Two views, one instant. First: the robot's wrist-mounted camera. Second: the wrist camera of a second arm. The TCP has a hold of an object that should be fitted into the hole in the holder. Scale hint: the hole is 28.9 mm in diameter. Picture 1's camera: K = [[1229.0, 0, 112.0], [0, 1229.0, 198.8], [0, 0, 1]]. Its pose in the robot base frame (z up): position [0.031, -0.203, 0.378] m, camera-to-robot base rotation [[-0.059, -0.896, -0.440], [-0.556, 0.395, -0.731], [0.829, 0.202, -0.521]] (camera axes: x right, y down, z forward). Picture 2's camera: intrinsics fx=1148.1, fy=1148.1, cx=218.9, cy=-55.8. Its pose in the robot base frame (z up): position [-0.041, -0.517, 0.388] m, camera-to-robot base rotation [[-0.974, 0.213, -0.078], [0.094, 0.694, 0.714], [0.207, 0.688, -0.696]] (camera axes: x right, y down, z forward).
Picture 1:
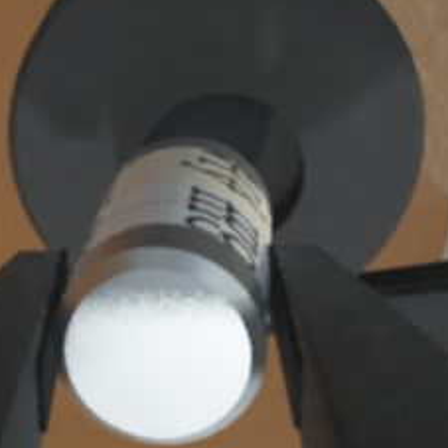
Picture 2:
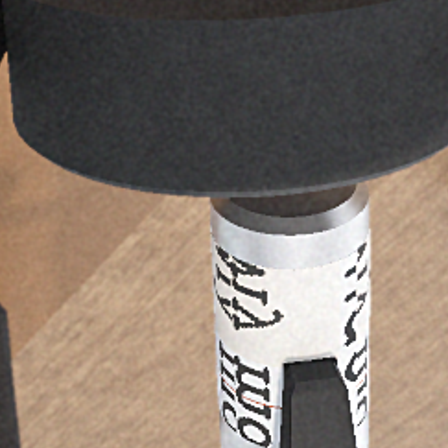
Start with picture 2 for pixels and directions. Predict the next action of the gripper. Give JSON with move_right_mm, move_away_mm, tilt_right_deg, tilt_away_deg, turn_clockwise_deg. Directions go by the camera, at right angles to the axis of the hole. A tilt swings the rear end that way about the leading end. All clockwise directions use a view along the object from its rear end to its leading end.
{"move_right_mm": -0.2, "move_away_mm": -6.2, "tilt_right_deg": 1, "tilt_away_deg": -5, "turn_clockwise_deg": 0}
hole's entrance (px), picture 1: (221, 173)
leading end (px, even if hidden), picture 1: (188, 212)
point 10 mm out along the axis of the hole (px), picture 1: (224, 191)
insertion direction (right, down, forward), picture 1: [0.04, -0.31, 0.95]
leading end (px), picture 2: (288, 180)
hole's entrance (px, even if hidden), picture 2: (284, 99)
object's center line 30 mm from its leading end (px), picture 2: (291, 334)
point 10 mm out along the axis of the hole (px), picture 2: (286, 159)
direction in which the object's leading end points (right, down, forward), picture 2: [-0.04, -0.95, -0.31]
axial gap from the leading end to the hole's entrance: 17 mm
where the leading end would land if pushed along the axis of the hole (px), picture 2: (285, 85)
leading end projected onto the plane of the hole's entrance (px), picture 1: (186, 181)
